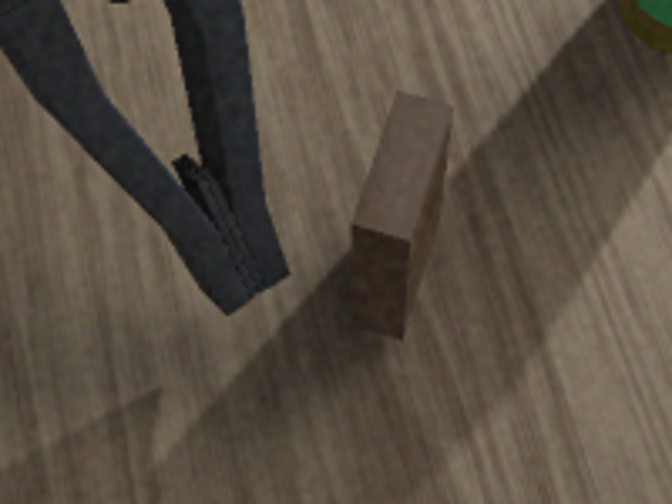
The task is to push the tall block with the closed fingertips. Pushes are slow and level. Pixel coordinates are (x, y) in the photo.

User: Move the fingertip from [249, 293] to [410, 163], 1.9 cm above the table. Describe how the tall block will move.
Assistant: It slides, and turns clockwise by about 20° (seen from above).
